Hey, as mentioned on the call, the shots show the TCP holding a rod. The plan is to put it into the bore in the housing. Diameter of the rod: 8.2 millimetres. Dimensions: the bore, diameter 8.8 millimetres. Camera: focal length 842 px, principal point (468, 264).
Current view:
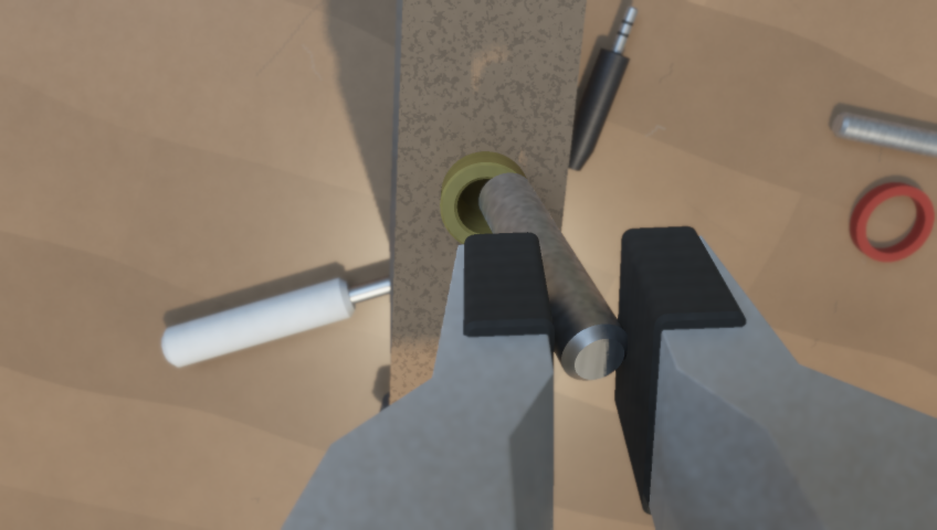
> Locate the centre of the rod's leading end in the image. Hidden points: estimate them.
(503, 193)
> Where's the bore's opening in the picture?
(486, 207)
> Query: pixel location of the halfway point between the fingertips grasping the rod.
(578, 322)
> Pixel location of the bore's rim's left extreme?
(457, 210)
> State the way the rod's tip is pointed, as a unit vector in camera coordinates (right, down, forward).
[-0.25, -0.55, 0.80]
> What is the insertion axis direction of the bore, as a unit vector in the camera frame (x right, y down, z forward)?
[0.00, -0.36, 0.93]
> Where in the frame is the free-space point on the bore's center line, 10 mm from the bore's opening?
(487, 229)
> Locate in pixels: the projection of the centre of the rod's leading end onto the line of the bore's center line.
(486, 210)
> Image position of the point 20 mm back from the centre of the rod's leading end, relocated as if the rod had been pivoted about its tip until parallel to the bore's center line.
(509, 239)
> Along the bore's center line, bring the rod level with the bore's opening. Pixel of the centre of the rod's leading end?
(503, 191)
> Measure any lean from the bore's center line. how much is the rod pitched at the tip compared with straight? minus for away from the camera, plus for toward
+15°
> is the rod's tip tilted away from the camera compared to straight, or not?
no
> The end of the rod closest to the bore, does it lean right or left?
It leans left.
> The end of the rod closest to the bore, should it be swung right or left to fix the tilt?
It should be swung right.
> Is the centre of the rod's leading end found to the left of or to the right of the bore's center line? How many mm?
2.8 mm right
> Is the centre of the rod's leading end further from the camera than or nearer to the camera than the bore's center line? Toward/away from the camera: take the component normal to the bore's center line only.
nearer
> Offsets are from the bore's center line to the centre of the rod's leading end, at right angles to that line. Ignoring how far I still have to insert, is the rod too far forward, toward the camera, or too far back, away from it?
It's too far forward.
